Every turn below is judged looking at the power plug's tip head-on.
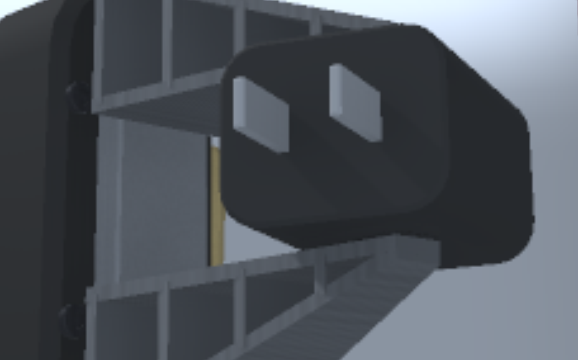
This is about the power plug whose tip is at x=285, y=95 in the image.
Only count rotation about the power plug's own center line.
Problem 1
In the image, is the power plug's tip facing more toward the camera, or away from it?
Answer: Toward

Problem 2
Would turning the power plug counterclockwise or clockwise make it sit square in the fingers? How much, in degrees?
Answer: 0.0 degrees
